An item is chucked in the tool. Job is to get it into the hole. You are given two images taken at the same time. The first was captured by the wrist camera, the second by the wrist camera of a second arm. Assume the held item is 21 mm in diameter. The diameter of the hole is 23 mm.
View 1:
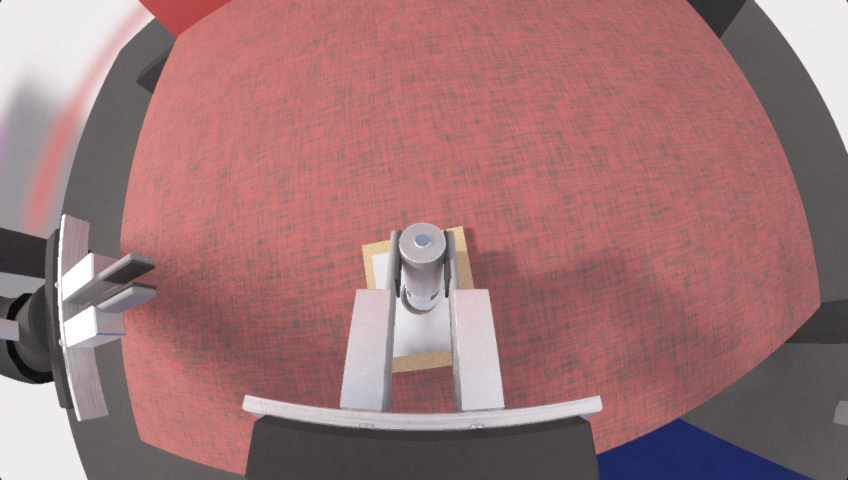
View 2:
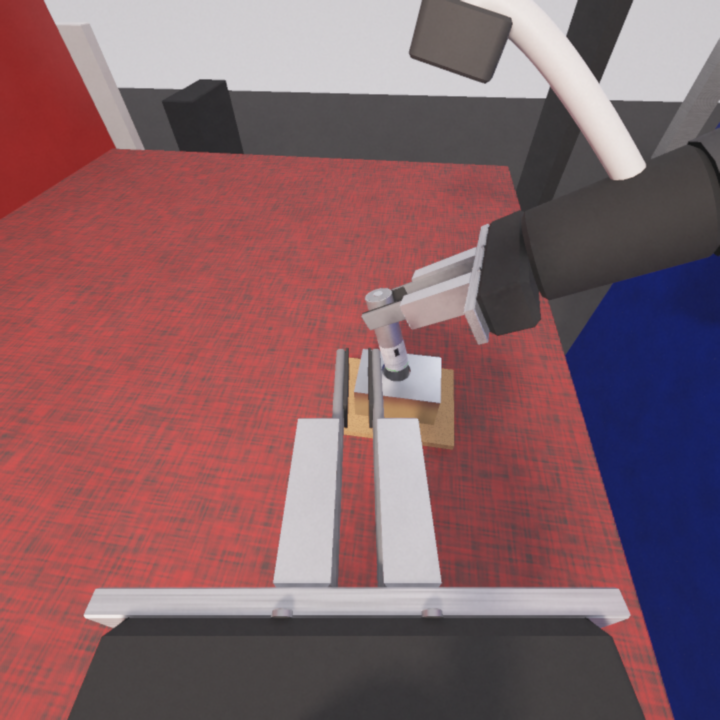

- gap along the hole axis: 5 mm
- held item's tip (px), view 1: (423, 294)
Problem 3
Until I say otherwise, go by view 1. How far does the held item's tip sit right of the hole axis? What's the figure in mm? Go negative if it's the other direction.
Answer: 3
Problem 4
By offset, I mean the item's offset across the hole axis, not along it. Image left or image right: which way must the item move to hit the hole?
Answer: Image left
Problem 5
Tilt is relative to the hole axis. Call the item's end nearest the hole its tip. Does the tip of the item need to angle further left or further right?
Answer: Further right
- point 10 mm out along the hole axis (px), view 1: (417, 295)
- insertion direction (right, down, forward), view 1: [0.13, 0.21, 0.97]
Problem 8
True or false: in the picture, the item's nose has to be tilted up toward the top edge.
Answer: True
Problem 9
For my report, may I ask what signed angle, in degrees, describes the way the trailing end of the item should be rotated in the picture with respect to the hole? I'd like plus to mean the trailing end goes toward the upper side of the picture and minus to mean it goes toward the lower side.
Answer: -18.3°
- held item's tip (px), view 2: (397, 364)
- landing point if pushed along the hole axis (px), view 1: (423, 295)
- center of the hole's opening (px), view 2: (396, 370)
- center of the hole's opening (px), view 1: (419, 295)
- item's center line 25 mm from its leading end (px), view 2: (390, 341)
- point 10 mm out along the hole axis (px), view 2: (396, 362)
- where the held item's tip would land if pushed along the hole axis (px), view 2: (396, 367)
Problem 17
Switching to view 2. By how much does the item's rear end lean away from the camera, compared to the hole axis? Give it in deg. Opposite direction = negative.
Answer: 10.8
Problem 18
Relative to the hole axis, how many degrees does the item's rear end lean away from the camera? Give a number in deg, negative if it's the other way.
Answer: 10.8
